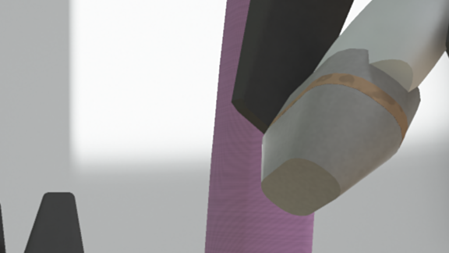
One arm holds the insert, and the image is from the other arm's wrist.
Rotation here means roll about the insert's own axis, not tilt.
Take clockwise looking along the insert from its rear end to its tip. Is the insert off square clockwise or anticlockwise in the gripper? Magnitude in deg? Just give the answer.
clockwise, 25 degrees
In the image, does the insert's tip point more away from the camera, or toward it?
toward
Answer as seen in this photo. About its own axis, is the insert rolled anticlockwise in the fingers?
yes
